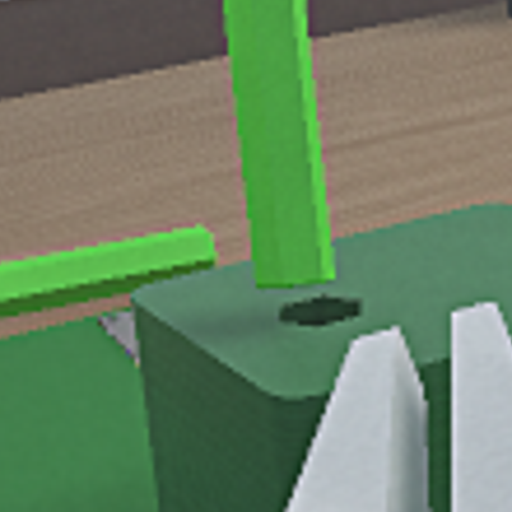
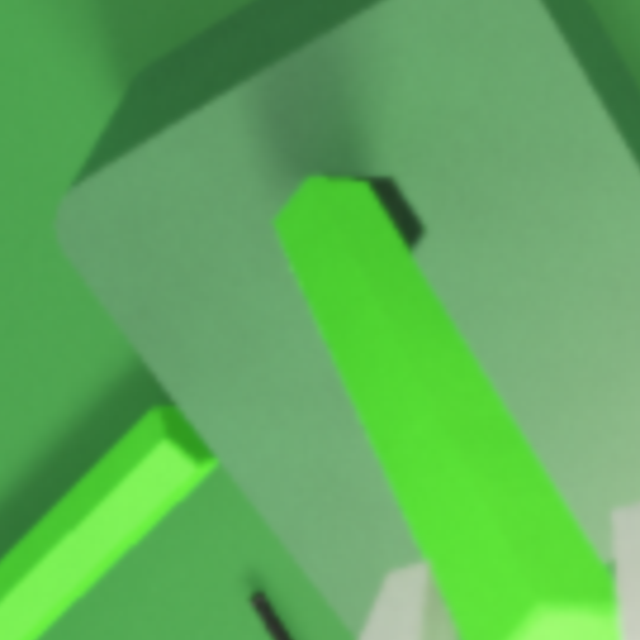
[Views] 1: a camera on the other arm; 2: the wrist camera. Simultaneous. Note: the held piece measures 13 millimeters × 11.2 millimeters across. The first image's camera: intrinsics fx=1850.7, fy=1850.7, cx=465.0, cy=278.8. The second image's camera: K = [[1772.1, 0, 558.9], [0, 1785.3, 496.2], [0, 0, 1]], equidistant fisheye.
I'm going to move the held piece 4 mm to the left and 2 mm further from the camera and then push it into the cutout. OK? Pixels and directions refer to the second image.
Not yet. That move goes the wrong way. Swing the held piece's tail end 15° to the left and 6° further from the camera, pivoting on its tip. Turn it 12° anticlockwise, as seen from its tail end. Shift the held piece 4 mm to the right and 2 mm further from the camera. Then push it straight in.
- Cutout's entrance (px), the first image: [319, 309]
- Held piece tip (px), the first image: [295, 285]
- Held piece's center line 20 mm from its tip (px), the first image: [281, 159]
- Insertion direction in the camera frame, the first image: [0.06, 0.94, 0.33]
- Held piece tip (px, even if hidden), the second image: [328, 224]
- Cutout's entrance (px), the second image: [359, 230]
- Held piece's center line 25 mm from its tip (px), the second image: [373, 311]
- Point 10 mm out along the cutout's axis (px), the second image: [353, 266]
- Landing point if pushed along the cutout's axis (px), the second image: [332, 206]
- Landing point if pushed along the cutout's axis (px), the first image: [299, 317]
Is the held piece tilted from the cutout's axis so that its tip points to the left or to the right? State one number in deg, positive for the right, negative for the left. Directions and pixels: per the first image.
1
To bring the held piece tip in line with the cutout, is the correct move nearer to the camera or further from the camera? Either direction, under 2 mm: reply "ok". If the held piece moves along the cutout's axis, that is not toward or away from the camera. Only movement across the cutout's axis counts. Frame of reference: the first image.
Further
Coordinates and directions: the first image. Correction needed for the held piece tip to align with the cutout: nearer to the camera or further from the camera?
Further
